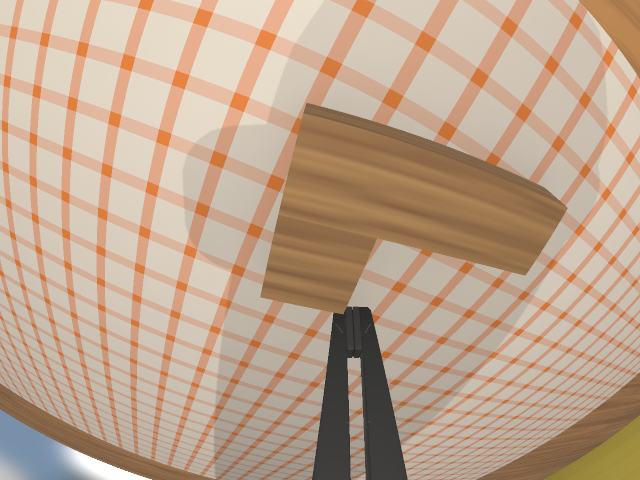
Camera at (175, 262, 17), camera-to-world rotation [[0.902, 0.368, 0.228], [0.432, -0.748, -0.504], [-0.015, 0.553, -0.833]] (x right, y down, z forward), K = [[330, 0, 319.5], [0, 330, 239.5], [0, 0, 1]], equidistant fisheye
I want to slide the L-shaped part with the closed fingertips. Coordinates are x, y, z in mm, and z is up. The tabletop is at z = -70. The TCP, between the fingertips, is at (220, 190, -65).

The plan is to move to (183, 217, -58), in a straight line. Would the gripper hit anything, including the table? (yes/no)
yes

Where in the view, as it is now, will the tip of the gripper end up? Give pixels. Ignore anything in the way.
(280, 221)

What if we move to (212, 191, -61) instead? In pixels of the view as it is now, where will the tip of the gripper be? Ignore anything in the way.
(331, 310)

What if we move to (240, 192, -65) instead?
(399, 322)
